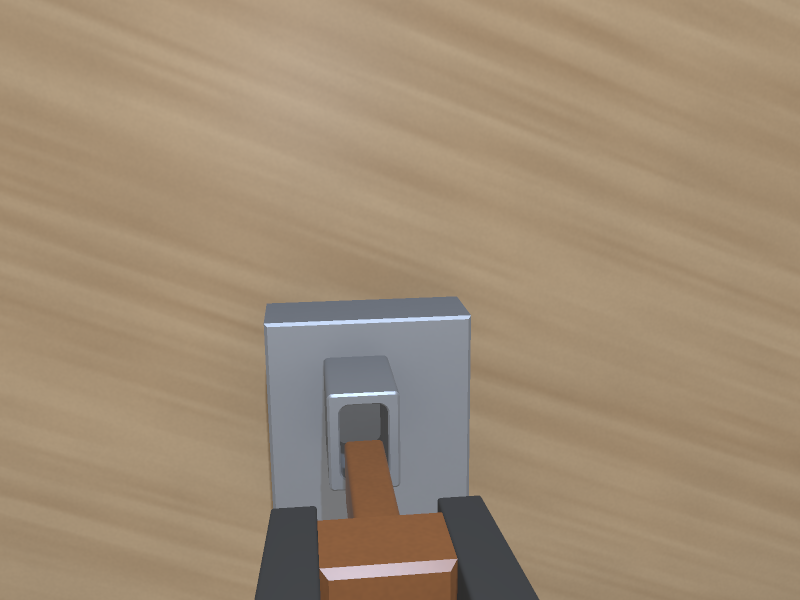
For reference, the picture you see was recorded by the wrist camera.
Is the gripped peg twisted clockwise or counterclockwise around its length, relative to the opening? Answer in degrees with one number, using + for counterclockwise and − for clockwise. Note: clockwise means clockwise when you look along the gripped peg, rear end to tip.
0
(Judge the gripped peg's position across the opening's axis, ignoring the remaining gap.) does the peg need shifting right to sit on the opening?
yes
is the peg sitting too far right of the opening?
no
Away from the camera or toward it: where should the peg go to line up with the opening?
Toward it
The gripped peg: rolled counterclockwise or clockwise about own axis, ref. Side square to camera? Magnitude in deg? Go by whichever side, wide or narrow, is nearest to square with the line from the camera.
Clockwise, 8°
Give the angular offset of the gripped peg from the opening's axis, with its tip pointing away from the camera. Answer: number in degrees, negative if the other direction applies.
0
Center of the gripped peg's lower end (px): (364, 473)
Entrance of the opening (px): (364, 442)
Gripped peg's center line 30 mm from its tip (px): (381, 574)
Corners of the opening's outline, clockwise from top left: (339, 406), (387, 403), (388, 477), (341, 480)
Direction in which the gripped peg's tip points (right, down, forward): [-0.12, -0.25, 0.96]
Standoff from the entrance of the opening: 1.1 mm
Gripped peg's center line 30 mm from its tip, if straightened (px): (381, 574)
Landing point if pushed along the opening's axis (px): (363, 470)
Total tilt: 0°
